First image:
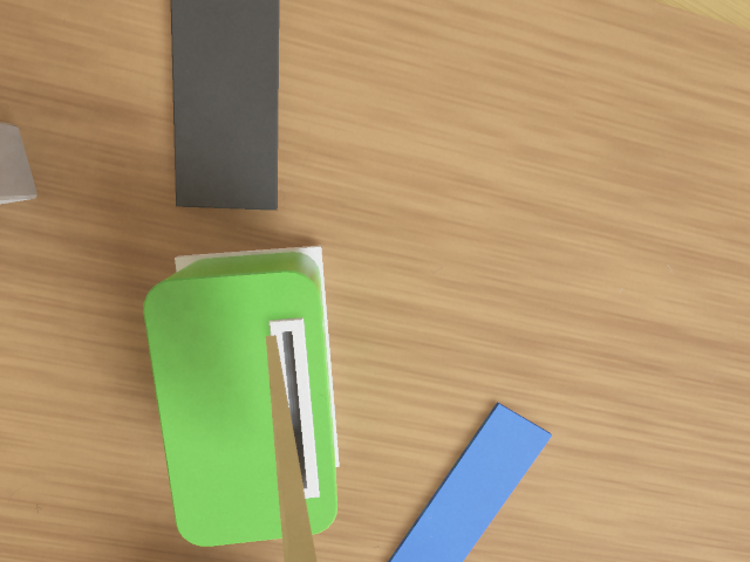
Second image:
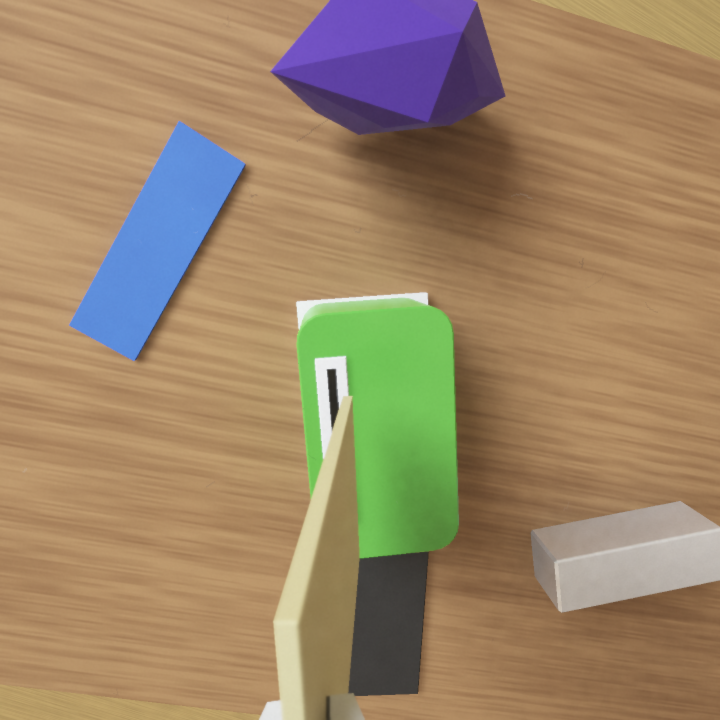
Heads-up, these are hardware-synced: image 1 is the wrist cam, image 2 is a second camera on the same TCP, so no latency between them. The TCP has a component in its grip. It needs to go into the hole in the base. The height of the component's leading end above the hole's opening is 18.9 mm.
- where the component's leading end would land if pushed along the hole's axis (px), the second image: (348,455)
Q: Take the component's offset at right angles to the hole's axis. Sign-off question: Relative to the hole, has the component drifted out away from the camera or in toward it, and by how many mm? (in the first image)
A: In toward the camera, 3.7 mm
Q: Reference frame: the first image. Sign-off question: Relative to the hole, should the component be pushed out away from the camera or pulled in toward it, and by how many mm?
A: Out away from the camera, 3.7 mm
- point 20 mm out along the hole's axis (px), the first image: (291,441)
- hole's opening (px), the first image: (295,412)
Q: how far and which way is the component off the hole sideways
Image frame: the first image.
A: 4.5 mm left
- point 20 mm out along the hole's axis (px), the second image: (339,467)
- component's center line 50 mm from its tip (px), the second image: (336,579)
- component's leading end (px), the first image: (277,426)
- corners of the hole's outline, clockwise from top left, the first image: (281,331), (292,330), (307,488), (297,489)
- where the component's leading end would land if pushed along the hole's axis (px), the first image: (282,400)
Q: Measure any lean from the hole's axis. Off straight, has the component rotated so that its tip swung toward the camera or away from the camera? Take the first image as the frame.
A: Away from the camera
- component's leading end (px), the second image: (351,478)
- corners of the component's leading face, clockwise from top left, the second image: (343,395), (352,395), (359,556), (350,556)
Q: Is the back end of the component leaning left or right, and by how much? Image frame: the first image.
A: Right, 7°
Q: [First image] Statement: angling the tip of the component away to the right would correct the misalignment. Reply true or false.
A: true
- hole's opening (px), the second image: (337,444)
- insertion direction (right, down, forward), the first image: [-0.08, -0.19, 0.98]
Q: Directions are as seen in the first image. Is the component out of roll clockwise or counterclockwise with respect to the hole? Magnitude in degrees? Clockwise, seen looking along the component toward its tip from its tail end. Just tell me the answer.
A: clockwise, 1°
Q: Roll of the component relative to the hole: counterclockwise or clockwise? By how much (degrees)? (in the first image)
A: clockwise, 1°
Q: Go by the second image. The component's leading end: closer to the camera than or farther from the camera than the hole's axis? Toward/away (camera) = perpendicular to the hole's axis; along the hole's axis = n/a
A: farther
